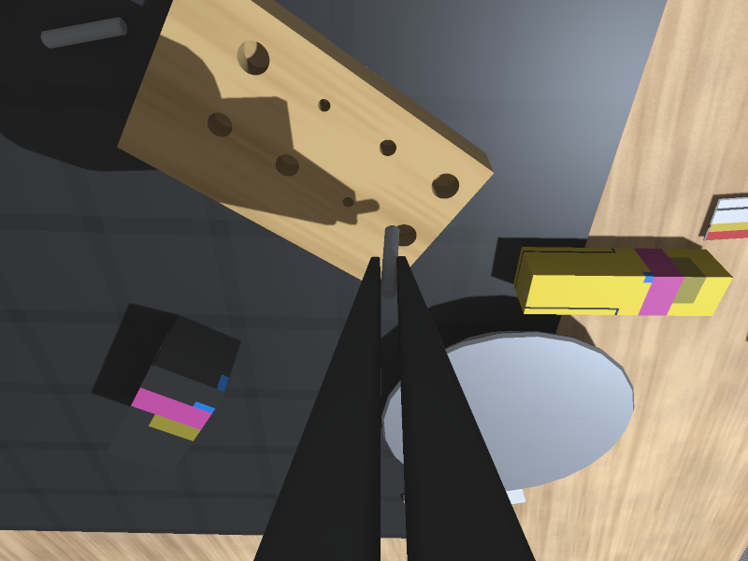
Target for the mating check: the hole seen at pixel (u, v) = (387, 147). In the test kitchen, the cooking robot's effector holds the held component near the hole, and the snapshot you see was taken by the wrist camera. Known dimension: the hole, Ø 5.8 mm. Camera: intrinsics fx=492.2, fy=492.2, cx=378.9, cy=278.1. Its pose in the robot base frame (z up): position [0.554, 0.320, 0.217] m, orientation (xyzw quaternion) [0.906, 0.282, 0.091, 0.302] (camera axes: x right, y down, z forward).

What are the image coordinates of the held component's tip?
(392, 228)
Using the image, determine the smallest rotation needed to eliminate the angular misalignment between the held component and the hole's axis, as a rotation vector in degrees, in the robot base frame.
[-19, -8, 0]
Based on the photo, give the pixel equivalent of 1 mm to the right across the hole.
3.0
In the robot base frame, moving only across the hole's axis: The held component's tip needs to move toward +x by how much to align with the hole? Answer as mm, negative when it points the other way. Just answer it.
-15.4
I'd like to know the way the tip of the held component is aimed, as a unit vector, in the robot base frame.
[-0.15, 0.32, -0.94]
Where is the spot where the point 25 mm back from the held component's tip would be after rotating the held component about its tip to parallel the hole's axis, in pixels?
(393, 270)
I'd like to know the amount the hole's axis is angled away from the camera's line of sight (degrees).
22°
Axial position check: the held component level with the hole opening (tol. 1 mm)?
no
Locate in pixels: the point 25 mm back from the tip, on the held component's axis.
(388, 289)
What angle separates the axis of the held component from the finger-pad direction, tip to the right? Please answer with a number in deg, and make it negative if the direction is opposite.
4
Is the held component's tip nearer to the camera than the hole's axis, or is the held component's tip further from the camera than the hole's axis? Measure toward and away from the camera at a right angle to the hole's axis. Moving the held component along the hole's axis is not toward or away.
further
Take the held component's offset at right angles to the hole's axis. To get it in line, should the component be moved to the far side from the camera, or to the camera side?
To the camera side, 24.7 mm.
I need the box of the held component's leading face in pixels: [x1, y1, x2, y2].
[386, 225, 397, 232]
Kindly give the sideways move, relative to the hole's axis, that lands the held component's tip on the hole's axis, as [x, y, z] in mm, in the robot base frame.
[-15.4, 19.3, 0.0]
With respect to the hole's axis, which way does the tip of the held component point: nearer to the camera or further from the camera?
nearer
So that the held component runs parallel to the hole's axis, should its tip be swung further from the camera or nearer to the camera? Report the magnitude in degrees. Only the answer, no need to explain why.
further, 20°
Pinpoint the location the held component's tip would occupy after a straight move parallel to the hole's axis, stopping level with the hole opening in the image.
(391, 212)
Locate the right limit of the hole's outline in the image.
(396, 147)
